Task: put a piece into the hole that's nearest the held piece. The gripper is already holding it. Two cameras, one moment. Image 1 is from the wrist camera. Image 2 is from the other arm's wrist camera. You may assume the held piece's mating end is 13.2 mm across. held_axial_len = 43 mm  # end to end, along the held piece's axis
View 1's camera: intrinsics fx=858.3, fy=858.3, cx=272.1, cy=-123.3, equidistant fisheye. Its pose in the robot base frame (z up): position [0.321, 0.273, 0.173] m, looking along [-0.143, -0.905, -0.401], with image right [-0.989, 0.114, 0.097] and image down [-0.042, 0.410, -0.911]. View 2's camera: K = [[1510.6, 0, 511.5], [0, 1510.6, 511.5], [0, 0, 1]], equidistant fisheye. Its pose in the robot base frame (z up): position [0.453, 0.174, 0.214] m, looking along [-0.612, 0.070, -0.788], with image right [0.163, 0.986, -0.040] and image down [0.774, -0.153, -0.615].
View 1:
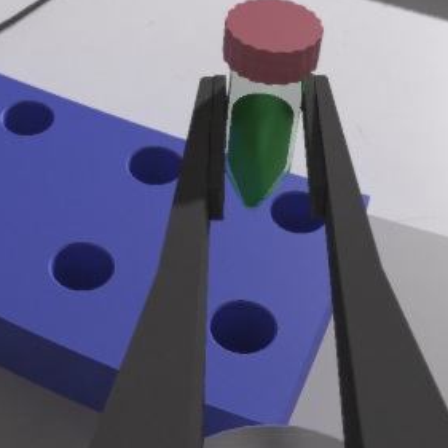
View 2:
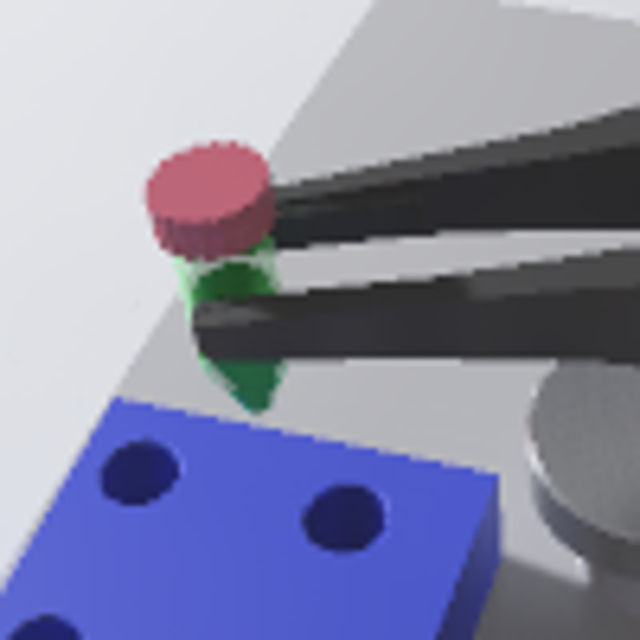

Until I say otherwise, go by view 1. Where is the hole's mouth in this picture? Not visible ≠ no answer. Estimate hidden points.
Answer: (242,326)
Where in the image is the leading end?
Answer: (250,205)
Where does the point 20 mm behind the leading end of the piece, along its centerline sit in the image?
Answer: (260,129)
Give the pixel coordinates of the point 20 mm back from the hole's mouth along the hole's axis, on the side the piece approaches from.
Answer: (250,267)
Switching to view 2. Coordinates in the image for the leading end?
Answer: (260,408)
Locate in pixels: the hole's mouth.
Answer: (346,517)
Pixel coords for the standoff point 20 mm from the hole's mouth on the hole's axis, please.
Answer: (330,436)
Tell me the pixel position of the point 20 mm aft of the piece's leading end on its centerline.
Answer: (236,311)
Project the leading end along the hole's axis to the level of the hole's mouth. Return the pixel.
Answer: (289,524)
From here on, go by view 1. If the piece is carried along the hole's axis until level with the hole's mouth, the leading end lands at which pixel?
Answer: (240,292)
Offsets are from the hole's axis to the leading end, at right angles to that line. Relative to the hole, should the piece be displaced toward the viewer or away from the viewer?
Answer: Toward the viewer
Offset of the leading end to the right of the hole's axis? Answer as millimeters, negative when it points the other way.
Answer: -1
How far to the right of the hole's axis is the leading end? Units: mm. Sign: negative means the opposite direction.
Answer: -1
